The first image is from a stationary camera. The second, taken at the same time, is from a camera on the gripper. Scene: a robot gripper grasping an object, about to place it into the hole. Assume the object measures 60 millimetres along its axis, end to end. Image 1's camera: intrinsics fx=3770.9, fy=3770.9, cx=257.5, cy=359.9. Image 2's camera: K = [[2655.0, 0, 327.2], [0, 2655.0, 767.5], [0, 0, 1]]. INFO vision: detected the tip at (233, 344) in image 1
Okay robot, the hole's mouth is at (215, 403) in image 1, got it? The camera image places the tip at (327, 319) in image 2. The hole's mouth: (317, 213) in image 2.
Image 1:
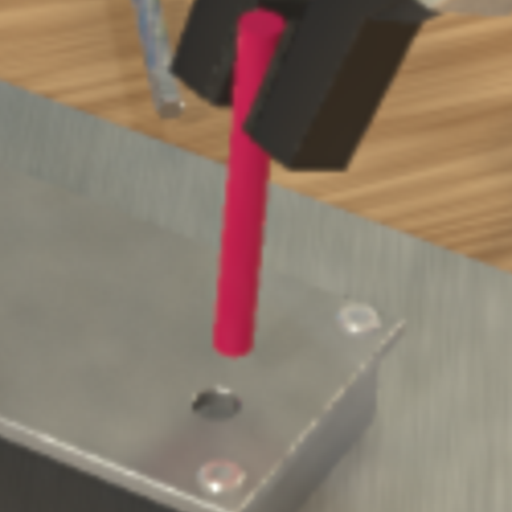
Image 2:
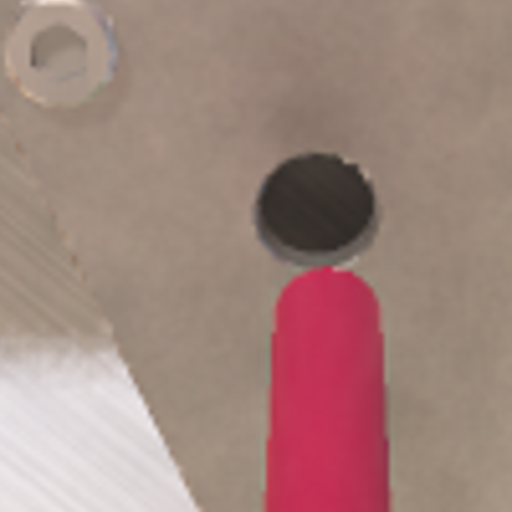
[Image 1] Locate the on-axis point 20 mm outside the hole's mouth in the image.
(221, 305)
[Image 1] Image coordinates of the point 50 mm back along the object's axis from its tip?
(256, 81)
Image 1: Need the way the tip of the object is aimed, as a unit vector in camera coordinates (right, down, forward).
[-0.07, 0.77, 0.63]
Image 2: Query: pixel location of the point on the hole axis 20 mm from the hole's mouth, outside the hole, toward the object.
(317, 322)
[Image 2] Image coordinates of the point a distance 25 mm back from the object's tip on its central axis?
(327, 496)
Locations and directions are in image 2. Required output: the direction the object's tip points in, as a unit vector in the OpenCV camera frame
[0.00, -0.51, 0.86]
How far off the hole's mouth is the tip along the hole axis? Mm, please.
10.3 mm
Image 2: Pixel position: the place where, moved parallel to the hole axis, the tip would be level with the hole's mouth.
(326, 264)
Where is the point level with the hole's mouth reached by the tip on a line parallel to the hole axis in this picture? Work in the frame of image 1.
(230, 394)
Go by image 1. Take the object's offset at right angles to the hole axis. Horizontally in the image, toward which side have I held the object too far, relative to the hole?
The right.
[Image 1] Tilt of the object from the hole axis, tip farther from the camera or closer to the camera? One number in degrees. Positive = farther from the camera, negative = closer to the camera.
-1
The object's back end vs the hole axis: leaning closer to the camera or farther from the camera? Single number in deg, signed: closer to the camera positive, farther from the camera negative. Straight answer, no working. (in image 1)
-1
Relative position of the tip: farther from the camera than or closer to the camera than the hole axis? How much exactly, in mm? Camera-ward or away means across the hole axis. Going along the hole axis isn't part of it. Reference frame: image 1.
Farther, 2.5 mm
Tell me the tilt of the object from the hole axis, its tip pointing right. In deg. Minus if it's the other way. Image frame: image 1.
-1
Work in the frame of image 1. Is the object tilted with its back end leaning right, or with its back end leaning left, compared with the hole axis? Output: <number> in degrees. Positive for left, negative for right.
-1
